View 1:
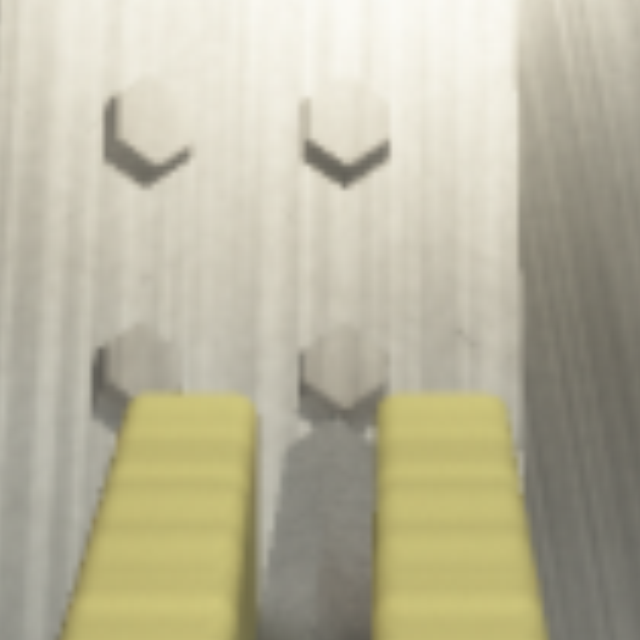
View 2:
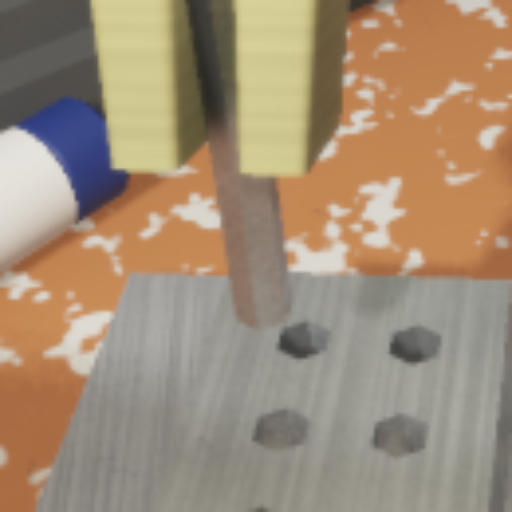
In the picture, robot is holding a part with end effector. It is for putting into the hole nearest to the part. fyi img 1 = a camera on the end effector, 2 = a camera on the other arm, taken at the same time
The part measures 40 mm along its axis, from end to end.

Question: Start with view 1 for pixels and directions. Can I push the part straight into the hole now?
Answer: Yes. It's lined up and straight, so push it straight in.

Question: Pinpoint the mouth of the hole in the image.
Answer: (343, 383)

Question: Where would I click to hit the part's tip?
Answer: (333, 480)

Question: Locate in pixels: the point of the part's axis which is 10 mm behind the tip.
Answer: (326, 556)

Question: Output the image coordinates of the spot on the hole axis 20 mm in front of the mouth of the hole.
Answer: (331, 510)

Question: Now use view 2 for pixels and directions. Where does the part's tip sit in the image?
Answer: (264, 313)

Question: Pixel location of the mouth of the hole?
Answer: (281, 429)

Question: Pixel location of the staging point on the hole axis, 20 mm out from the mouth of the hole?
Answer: (260, 280)

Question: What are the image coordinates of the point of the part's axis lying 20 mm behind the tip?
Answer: (240, 144)

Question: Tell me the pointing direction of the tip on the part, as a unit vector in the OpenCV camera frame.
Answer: [0.03, 0.82, 0.57]

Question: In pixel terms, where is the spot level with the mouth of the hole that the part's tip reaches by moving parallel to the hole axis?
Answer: (281, 429)

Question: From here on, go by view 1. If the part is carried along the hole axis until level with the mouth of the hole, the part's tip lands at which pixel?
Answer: (342, 383)
